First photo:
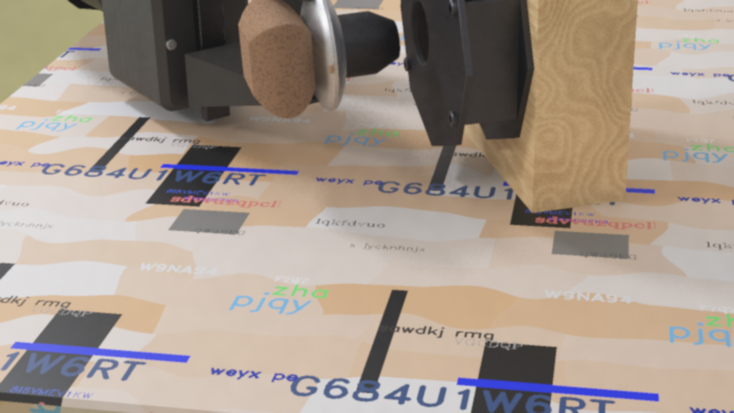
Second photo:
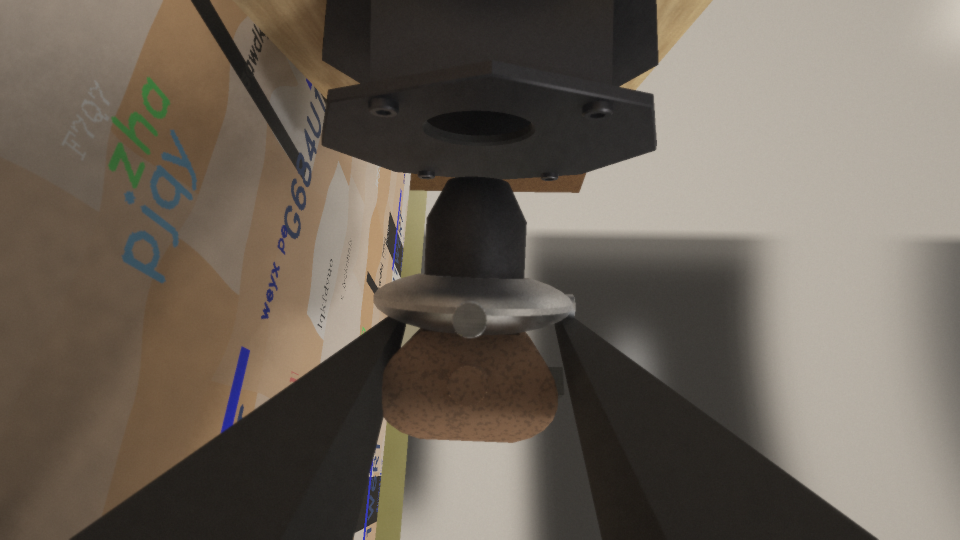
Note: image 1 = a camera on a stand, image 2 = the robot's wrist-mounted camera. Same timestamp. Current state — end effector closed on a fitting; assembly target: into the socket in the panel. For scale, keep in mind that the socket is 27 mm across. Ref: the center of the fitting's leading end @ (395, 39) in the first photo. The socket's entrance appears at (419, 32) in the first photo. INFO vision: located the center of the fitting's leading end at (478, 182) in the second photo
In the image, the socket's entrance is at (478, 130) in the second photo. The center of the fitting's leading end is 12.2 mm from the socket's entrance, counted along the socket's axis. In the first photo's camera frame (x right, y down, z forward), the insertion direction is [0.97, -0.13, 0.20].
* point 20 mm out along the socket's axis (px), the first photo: (374, 37)
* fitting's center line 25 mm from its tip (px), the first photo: (337, 47)
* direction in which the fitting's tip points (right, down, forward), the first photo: [0.97, -0.16, 0.19]
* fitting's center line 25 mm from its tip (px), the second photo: (474, 276)
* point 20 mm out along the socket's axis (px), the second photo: (477, 209)
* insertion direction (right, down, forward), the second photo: [0.01, -1.00, -0.01]
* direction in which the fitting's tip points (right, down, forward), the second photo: [0.04, -1.00, -0.02]
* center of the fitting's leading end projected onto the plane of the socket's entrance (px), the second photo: (479, 136)
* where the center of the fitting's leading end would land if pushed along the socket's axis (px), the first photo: (423, 36)
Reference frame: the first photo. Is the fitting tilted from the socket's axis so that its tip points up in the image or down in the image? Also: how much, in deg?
up, 2°
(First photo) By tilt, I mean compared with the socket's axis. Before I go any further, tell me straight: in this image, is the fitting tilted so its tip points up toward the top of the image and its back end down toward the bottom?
Yes
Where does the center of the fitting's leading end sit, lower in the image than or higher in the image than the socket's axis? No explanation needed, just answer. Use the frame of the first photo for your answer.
lower
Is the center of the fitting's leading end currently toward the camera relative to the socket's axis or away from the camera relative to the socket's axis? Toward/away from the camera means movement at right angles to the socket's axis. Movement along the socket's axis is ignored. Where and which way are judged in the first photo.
toward
